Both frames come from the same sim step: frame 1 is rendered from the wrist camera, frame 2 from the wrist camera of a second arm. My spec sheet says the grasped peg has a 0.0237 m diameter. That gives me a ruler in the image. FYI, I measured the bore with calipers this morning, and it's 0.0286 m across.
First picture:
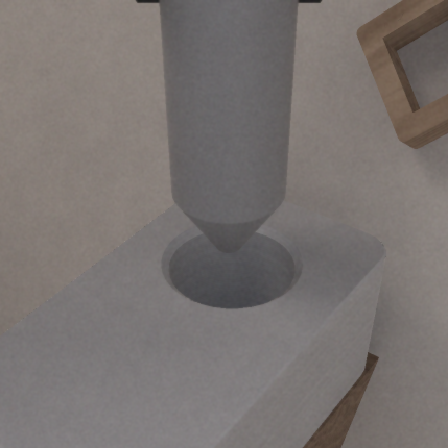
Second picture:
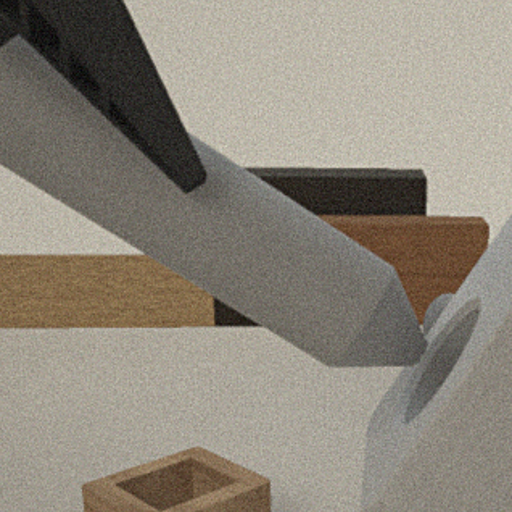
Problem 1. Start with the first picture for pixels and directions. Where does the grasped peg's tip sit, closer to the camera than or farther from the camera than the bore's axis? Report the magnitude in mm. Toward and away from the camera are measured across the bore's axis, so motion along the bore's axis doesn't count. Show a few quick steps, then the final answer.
The first picture: tip at (228, 245), bore at (231, 261)
The second picture: tip at (420, 354), bore at (436, 362)
Let g be the gap along the axis, d the offset away from the first picture's camera, and s the offset to the right in the first picture
s ≈ -0.7 mm
In the first picture it looks 3.5 mm out along the axis: 0.78 g + 0.62 d = 3.5
In the second picture it looks 0.4 mm across the axis (down is positive): 0.93 d + 0.38 s = 0.4
Solving: g = 3.9 mm, d = 0.7 mm
Final answer: 0.7 mm farther

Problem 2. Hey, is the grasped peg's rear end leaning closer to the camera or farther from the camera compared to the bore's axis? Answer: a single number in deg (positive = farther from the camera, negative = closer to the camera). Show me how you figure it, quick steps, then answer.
If it were straight, the grasped peg would be seen about 53° from end-on
It's seen about 53° from end-on
Its rear end leans 53 - 53 = 0°
Final answer: 0
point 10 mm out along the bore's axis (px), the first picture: (232, 224)
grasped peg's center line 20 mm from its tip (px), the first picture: (228, 165)
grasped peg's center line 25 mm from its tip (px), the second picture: (315, 287)
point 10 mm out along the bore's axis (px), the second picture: (395, 336)
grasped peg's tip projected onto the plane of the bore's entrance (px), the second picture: (436, 364)
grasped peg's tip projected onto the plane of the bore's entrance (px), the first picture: (228, 259)

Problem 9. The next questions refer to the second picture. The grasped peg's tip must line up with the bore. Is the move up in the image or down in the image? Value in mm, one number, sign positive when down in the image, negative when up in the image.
-0.4
